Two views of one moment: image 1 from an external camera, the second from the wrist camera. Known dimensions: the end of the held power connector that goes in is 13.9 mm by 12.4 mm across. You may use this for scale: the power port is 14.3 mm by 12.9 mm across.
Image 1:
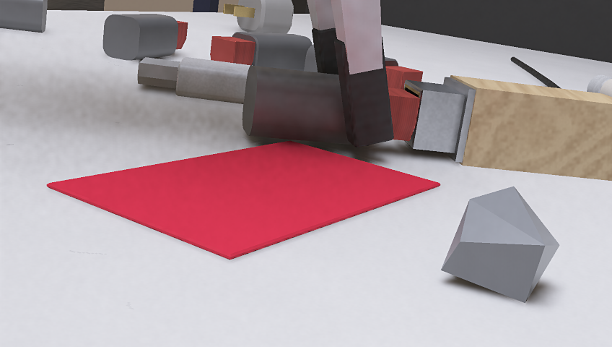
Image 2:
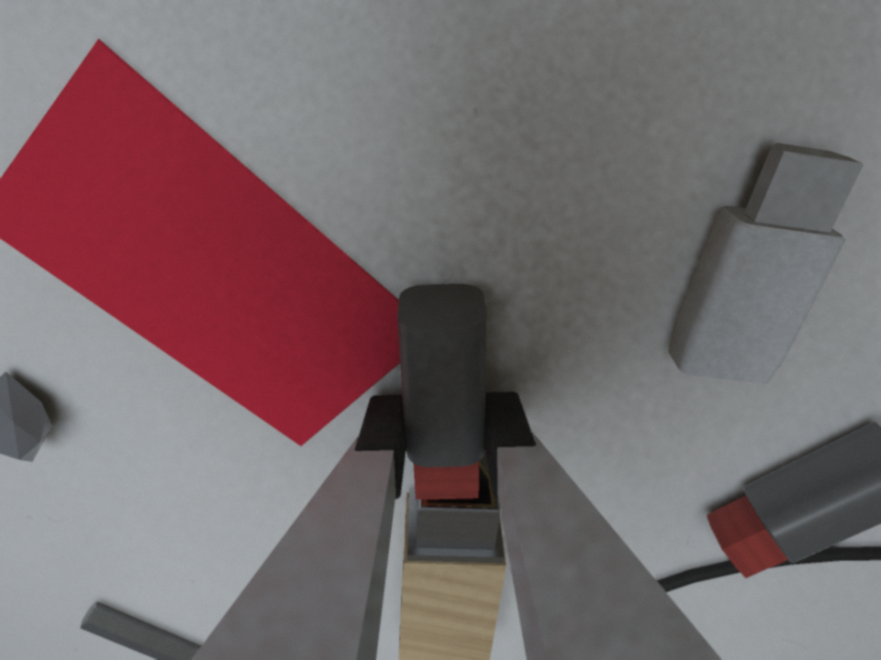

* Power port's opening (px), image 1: [408, 113]
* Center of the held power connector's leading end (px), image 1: [408, 115]
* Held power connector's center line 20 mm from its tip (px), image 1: [340, 109]
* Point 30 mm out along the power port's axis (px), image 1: [305, 101]
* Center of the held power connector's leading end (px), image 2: [446, 479]
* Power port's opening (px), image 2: [458, 482]
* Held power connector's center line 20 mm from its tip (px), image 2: [444, 410]
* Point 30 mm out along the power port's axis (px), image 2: [469, 375]
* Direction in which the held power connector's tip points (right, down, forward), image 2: [0.02, 0.86, 0.51]
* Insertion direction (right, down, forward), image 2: [-0.07, 0.86, 0.51]
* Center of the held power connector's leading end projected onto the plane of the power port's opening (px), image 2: [446, 481]
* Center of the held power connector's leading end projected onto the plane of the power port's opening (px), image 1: [410, 115]
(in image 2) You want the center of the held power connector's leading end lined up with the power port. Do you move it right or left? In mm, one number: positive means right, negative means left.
2.8
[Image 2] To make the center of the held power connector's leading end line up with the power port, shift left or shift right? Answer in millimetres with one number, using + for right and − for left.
2.8
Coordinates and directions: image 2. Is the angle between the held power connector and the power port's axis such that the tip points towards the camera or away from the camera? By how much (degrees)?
0.5° away
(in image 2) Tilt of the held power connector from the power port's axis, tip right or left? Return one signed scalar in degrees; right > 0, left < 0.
5.0
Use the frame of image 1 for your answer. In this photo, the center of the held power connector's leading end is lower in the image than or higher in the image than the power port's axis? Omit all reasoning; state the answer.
Lower
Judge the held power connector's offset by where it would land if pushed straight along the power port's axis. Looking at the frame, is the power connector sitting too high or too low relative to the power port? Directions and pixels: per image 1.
Too low
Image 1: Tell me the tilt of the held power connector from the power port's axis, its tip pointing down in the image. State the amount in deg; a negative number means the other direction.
-0.9
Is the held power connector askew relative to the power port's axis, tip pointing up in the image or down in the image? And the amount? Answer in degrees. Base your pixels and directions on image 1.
0.9° up
